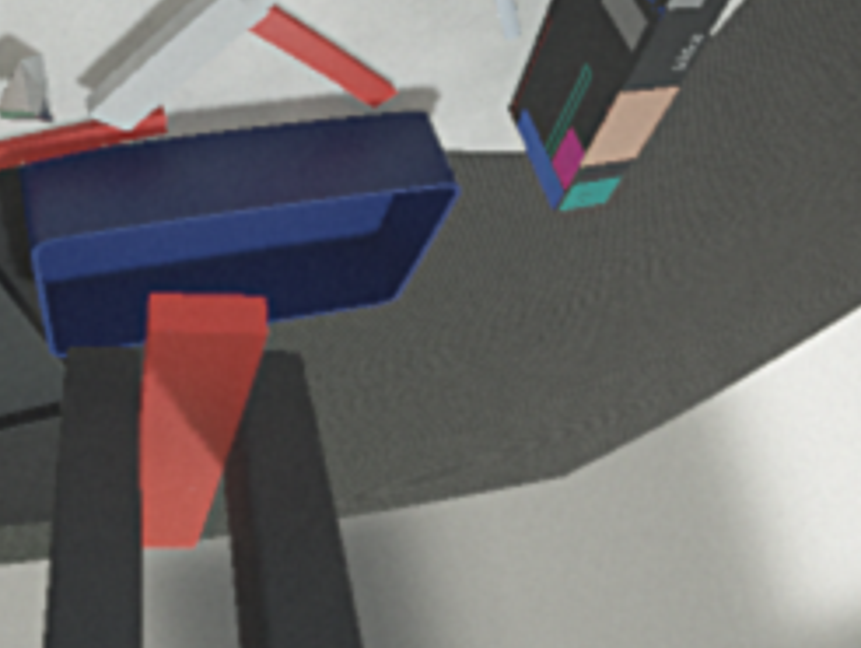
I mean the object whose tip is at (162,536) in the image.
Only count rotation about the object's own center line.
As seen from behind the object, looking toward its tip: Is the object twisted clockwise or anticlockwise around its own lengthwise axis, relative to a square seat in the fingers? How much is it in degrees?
0°
